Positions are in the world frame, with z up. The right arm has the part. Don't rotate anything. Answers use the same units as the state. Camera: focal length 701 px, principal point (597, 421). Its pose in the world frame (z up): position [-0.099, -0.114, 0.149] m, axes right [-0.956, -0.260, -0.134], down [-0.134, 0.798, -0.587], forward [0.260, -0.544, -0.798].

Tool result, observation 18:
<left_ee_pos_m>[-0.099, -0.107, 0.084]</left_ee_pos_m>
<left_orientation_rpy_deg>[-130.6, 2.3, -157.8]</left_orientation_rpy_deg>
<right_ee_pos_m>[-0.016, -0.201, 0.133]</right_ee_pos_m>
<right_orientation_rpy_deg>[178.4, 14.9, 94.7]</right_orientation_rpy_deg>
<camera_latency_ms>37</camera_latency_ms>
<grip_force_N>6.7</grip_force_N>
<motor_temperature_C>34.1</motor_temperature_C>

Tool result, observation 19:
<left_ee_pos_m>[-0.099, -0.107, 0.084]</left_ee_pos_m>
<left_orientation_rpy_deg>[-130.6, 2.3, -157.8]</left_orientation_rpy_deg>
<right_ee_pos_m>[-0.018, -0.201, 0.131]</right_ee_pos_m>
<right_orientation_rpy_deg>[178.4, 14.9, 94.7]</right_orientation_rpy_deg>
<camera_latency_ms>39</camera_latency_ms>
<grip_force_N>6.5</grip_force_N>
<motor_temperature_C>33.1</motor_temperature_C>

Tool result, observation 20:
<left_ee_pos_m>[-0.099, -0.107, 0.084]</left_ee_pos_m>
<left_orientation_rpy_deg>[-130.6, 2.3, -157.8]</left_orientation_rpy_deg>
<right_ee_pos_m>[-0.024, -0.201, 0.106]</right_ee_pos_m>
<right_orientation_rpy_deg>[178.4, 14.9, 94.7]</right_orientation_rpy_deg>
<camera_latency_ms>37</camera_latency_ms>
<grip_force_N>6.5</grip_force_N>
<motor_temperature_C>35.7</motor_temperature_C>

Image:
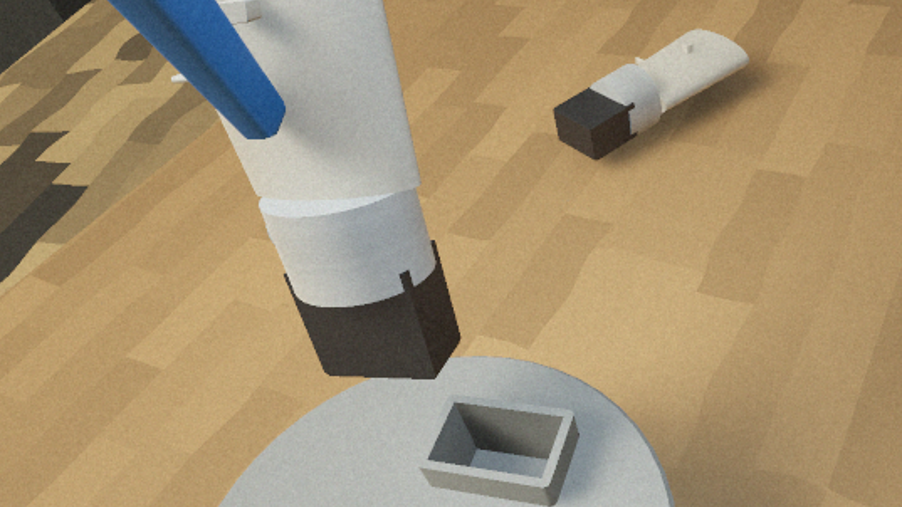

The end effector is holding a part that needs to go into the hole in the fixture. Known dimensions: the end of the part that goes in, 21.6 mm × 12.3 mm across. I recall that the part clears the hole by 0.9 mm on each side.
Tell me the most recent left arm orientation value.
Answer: [-130.6, 2.3, -157.8]
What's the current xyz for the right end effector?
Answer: [-0.024, -0.201, 0.106]
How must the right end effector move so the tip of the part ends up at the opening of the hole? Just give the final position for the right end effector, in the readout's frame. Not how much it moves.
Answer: [-0.040, -0.198, 0.089]
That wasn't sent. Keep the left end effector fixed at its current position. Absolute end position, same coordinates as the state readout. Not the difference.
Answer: [-0.099, -0.107, 0.084]
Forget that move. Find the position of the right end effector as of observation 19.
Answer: [-0.018, -0.201, 0.131]
